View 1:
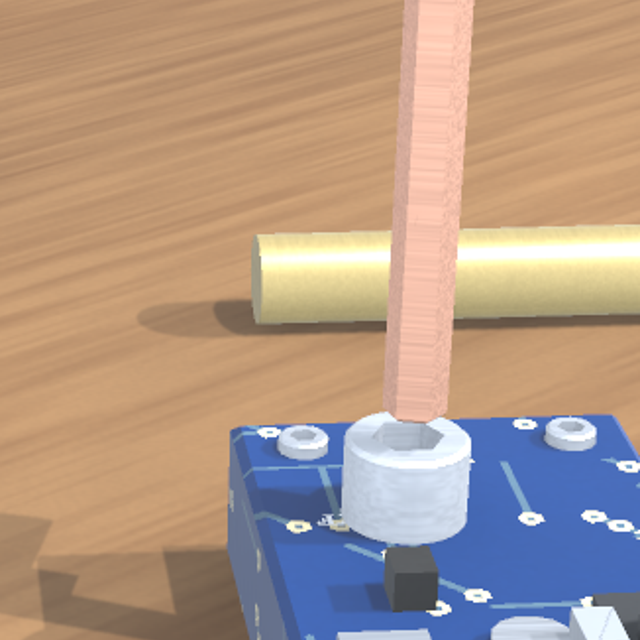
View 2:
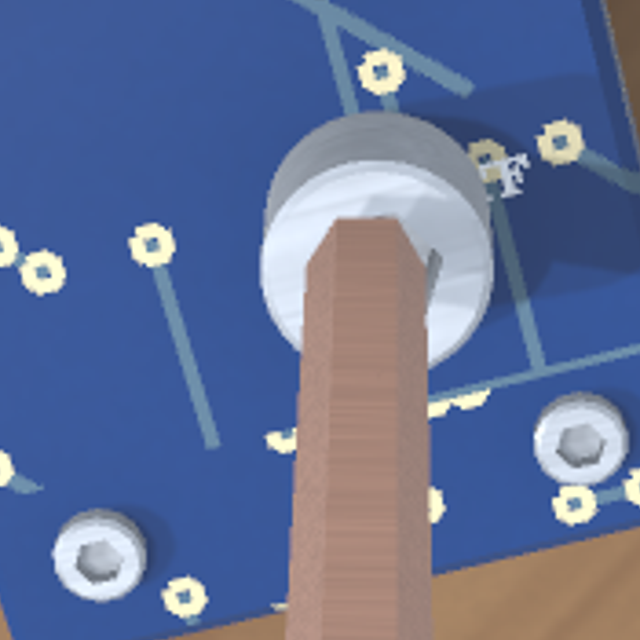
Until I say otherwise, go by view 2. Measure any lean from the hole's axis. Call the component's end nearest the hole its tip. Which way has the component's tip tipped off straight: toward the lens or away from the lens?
Toward the lens, by 2°.
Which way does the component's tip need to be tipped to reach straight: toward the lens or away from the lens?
Away from the lens, by 2°.
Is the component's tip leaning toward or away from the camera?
It's leaning toward the camera.
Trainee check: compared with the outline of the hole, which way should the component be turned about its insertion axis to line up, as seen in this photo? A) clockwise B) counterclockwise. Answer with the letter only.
B
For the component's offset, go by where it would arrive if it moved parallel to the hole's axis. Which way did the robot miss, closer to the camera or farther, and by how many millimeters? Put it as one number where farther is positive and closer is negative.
-1.5 mm
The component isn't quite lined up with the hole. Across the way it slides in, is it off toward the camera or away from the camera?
toward
